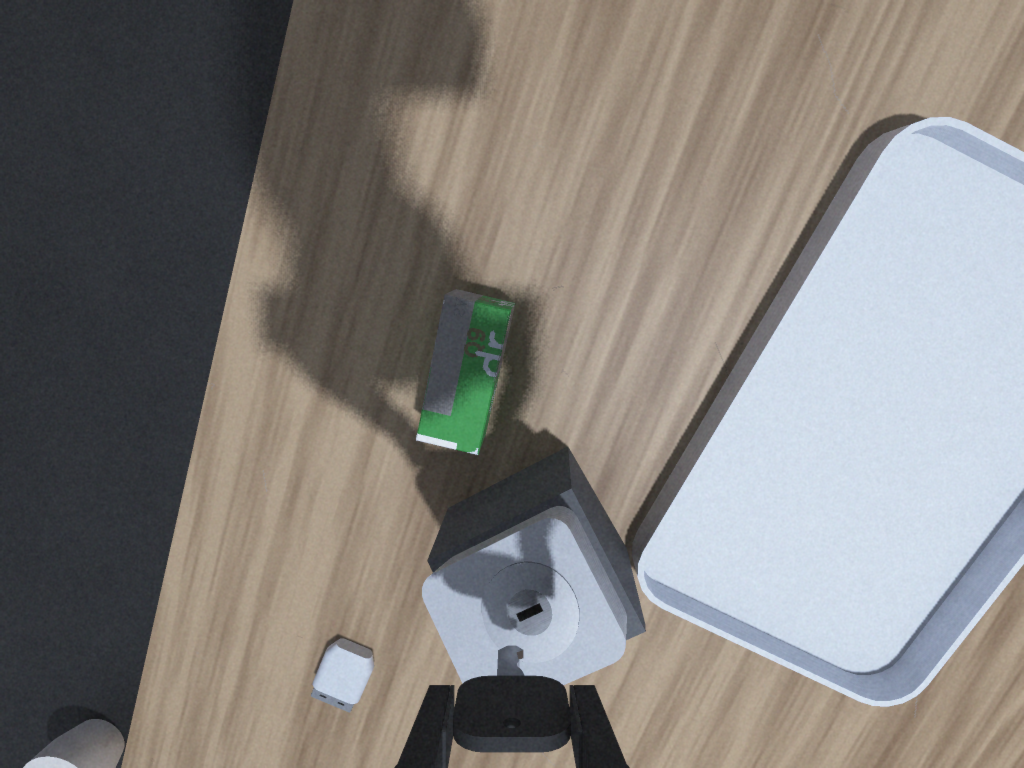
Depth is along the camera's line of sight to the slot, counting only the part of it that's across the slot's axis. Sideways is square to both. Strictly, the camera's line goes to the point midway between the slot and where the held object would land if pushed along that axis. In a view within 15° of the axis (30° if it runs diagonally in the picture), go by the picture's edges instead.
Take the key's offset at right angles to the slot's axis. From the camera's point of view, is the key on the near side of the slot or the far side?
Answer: The far side.
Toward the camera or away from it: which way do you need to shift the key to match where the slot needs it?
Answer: Toward
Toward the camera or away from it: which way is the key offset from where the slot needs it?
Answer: Away
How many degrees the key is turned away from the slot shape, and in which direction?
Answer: 28° clockwise
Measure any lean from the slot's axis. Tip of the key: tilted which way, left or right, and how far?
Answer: 11° to the left
